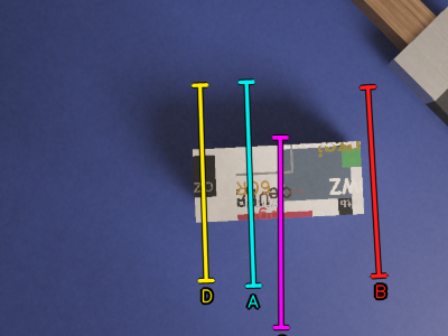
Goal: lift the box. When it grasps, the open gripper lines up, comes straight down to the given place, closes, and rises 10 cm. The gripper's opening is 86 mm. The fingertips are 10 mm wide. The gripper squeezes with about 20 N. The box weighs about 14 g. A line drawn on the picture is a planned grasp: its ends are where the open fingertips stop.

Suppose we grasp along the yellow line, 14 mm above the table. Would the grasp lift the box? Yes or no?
Yes
